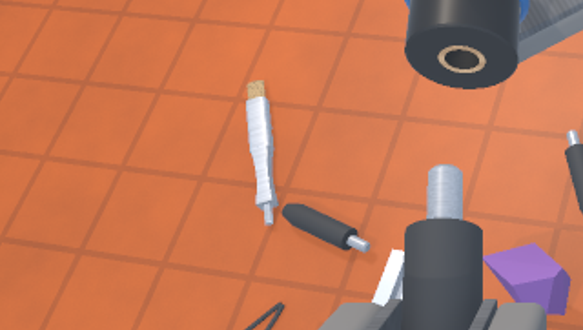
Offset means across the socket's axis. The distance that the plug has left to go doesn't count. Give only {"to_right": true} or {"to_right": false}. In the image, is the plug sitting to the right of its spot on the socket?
{"to_right": false}

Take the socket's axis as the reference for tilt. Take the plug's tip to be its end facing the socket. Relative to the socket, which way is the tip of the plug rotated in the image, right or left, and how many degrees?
Left, 3 degrees

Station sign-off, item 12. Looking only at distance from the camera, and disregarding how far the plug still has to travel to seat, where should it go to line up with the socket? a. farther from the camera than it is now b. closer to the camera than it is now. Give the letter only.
a

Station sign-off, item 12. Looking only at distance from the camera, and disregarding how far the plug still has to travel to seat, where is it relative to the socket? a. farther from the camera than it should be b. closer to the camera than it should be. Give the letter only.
b

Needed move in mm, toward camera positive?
-3 mm
